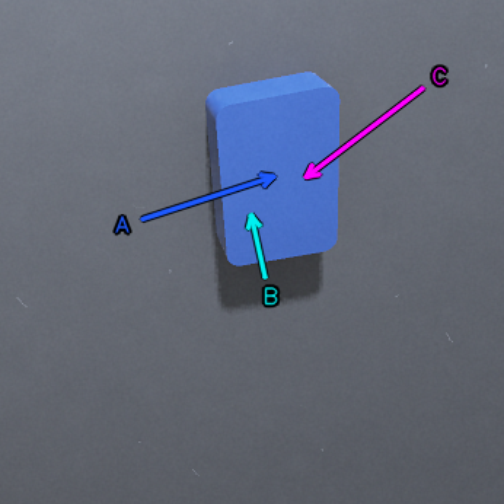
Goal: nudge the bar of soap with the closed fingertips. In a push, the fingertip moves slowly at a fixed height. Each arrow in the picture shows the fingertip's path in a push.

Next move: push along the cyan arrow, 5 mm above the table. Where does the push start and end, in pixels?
From [265, 277] to [251, 215]

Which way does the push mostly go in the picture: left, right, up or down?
up

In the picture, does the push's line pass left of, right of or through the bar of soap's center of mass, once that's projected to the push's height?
Left of it

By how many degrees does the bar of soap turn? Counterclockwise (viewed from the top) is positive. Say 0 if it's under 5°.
-11
